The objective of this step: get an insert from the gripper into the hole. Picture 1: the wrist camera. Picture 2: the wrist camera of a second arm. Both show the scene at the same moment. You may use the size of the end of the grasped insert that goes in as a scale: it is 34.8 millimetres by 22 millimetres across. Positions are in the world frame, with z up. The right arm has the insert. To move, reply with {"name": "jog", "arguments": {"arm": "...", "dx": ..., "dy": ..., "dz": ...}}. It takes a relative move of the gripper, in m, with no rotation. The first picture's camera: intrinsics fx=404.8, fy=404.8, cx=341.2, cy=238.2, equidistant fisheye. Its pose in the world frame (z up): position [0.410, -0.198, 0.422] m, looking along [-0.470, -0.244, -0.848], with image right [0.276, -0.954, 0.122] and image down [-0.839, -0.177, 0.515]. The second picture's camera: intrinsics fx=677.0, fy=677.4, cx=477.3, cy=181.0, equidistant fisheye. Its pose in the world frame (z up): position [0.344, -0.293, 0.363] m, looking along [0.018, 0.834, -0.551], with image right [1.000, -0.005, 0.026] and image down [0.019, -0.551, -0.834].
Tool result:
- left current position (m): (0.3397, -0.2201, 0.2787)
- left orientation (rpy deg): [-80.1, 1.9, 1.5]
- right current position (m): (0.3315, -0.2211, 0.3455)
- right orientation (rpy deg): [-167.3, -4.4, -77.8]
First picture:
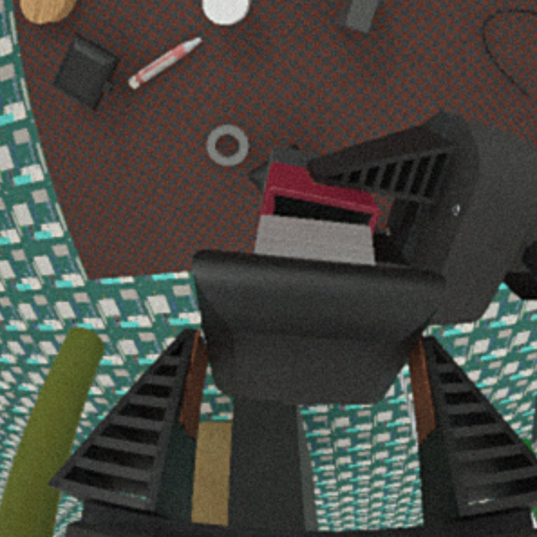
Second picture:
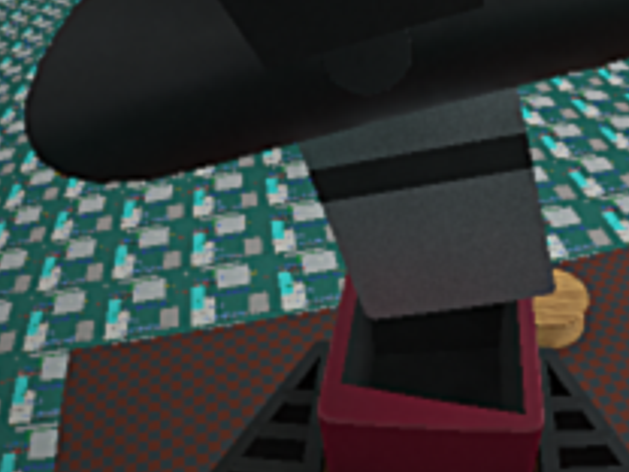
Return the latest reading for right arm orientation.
[-167.3, -4.4, -77.8]

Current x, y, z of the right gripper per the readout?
(0.3315, -0.2211, 0.3455)

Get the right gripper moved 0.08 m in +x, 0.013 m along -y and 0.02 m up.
{"name": "jog", "arguments": {"arm": "right", "dx": 0.0800, "dy": -0.0130, "dz": 0.0200}}
